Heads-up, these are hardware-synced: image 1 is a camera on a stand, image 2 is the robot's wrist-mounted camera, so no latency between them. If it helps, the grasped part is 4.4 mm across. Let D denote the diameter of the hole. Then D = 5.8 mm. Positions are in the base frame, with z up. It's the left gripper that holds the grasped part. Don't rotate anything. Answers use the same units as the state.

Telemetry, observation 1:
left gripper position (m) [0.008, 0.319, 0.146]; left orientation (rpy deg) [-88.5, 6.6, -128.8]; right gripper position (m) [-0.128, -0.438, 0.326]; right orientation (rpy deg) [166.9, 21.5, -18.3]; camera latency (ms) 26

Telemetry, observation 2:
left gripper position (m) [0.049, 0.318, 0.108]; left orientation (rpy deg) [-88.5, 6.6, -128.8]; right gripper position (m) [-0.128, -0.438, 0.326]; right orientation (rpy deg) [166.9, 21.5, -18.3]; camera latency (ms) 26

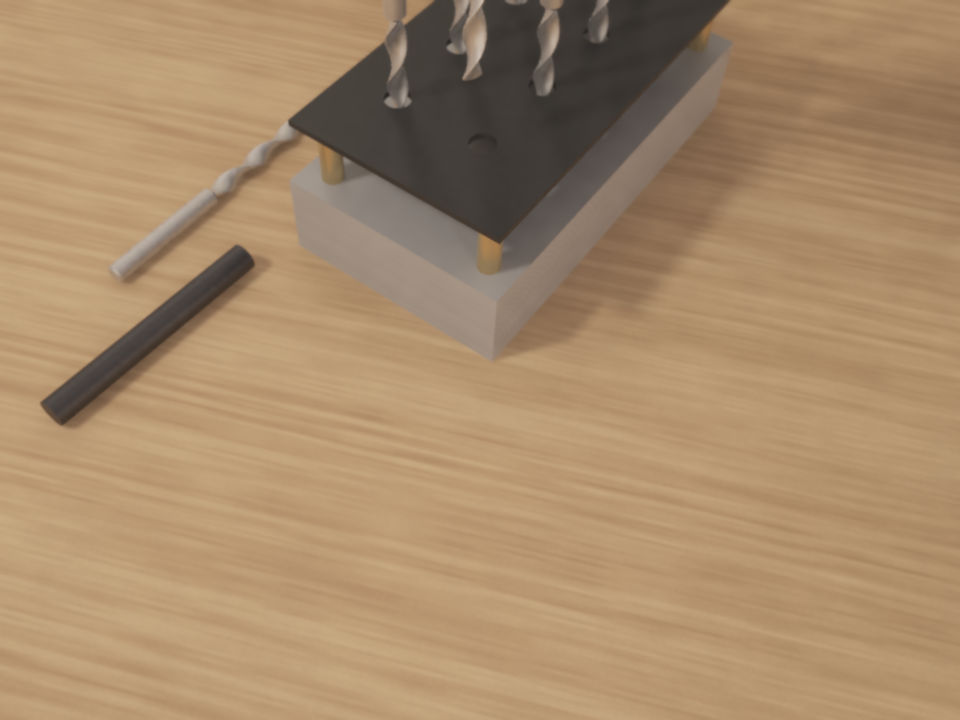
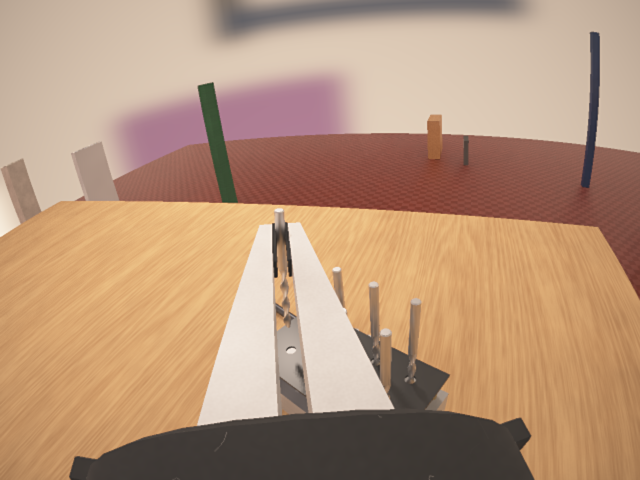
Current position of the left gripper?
[0.049, 0.318, 0.108]

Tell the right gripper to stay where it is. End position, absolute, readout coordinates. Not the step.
[-0.128, -0.438, 0.326]
